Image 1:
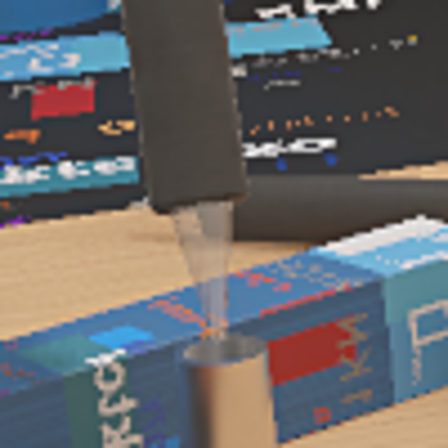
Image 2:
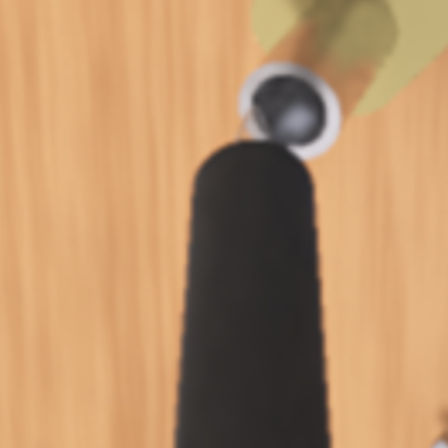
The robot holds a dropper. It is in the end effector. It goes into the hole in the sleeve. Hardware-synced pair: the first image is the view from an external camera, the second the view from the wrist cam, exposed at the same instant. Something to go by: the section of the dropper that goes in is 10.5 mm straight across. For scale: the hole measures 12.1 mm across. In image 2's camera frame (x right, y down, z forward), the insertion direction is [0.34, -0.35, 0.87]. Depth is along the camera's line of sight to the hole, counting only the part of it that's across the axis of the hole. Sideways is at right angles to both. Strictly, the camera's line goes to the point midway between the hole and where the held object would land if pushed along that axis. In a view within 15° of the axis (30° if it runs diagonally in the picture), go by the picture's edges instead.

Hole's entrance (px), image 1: (220, 350)
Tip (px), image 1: (219, 341)
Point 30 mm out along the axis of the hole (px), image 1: (202, 174)
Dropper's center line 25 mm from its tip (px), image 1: (197, 189)
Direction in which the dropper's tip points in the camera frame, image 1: [0.14, 0.99, 0.02]
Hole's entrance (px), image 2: (289, 111)
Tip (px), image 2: (253, 112)
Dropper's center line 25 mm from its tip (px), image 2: (253, 200)
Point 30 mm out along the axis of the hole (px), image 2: (215, 210)
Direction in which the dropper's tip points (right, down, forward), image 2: [0.00, -0.38, 0.93]
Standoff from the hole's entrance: 3.1 mm
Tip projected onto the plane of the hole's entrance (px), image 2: (260, 103)
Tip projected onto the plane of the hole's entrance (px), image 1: (221, 358)
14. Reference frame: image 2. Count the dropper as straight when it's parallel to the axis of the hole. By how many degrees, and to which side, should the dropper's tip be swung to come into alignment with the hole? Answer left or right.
17 degrees, right
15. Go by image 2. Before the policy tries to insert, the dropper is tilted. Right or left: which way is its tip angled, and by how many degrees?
Left, 17 degrees
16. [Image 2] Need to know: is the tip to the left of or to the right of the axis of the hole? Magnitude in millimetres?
4.0 mm left
